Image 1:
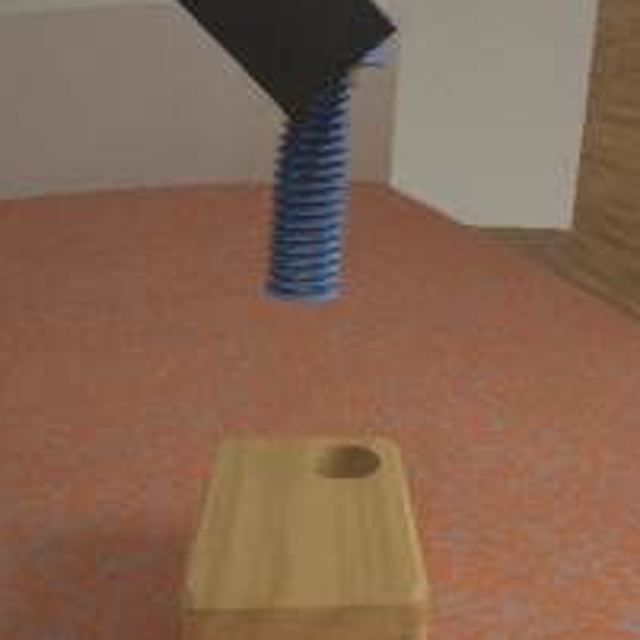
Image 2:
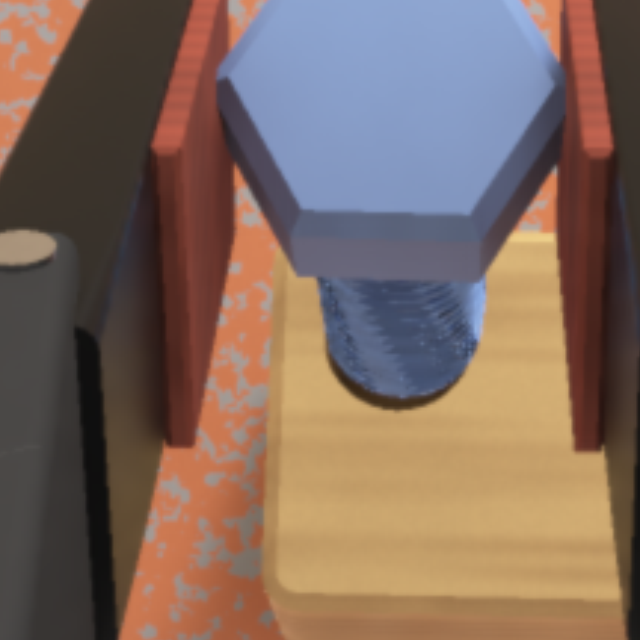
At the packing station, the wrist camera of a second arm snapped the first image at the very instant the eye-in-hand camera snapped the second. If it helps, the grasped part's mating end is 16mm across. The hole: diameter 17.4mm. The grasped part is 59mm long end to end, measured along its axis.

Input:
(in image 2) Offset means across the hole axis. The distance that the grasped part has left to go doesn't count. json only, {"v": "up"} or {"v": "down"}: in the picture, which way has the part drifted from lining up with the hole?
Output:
{"v": "down"}
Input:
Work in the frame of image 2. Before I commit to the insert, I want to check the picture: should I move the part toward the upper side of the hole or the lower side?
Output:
Move it toward the upper side in the picture.
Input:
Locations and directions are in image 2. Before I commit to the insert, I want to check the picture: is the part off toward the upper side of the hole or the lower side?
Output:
It's off toward the lower side in the picture.
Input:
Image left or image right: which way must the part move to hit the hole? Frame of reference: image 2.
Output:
Image left
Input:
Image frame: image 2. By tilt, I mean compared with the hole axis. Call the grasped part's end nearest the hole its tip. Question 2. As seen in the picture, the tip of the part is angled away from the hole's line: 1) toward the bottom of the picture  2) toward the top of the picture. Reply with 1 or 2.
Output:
1
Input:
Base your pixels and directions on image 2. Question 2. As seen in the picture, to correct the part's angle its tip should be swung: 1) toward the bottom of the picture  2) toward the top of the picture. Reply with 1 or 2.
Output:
2
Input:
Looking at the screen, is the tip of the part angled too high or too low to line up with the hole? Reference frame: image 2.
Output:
Too low
